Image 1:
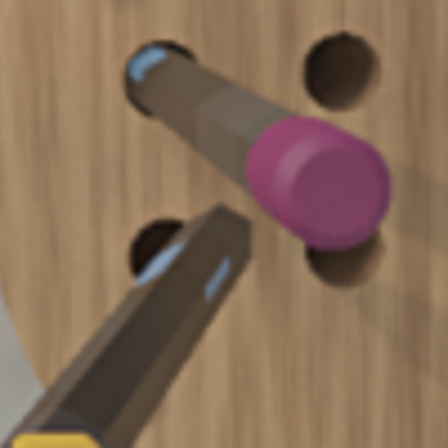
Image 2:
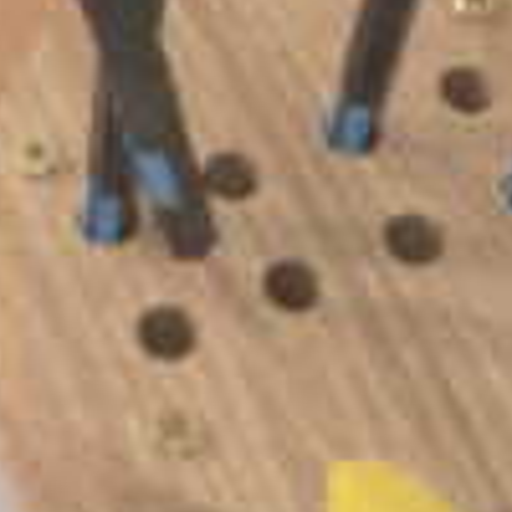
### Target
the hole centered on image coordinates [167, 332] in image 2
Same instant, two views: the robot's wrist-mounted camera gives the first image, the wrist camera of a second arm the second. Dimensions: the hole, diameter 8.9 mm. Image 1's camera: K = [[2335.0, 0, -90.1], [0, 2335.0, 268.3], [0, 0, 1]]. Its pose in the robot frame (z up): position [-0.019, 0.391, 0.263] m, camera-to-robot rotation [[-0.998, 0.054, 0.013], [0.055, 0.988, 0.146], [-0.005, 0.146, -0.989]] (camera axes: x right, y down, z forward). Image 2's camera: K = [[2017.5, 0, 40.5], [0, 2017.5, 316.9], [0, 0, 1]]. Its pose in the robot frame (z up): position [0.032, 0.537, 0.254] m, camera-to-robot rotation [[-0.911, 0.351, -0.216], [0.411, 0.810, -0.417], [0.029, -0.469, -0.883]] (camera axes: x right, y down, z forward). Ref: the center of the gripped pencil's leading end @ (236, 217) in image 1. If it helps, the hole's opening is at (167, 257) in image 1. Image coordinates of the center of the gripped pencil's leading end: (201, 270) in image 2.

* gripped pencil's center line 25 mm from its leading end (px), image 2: (179, 201)
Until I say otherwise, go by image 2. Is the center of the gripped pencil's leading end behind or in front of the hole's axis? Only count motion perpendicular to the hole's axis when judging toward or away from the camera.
behind
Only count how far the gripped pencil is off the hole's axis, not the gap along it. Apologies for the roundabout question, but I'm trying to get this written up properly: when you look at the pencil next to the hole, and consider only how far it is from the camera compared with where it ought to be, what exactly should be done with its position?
Move it closer to the camera
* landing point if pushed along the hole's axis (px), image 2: (198, 287)
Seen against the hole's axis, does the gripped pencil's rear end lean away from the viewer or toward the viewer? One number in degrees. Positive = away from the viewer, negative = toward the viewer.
-11
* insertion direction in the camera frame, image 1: [0.00, -0.15, 0.99]
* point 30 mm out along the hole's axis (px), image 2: (187, 222)
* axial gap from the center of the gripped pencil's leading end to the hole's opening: 5.0 mm
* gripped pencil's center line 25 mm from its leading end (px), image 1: (204, 261)
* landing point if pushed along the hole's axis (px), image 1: (230, 212)
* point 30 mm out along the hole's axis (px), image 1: (199, 299)
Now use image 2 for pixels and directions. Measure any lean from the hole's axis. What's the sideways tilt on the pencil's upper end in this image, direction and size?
Left, 11°
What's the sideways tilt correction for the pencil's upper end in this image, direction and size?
Right, 11°
